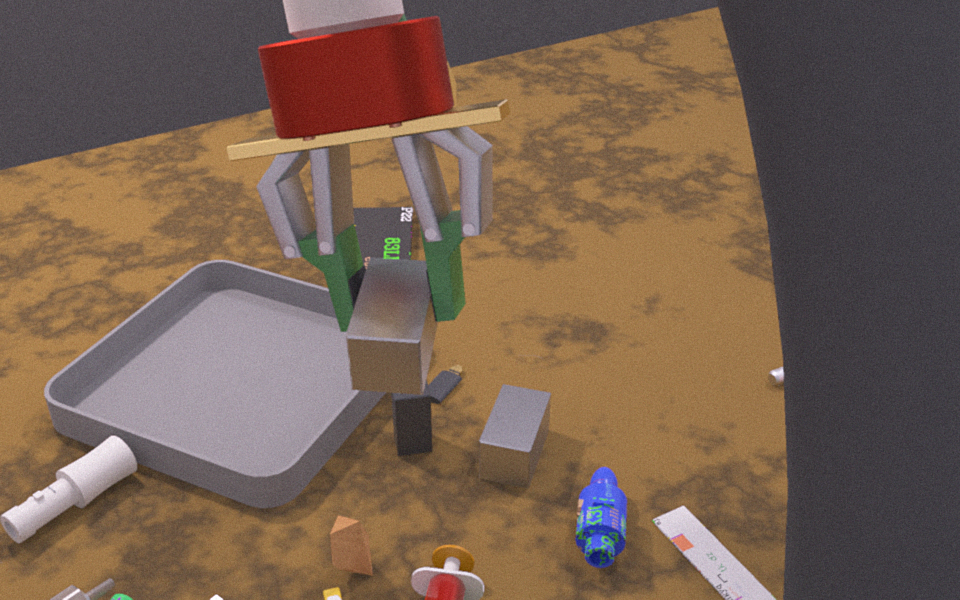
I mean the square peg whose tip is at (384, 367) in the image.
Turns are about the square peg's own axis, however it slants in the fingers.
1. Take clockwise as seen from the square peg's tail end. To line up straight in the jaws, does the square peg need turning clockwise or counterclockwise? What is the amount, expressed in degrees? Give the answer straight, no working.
13° clockwise
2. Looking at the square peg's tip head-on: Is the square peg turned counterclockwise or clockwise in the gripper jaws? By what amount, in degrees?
13° clockwise
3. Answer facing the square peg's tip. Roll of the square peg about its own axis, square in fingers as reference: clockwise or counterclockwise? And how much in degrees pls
13° clockwise
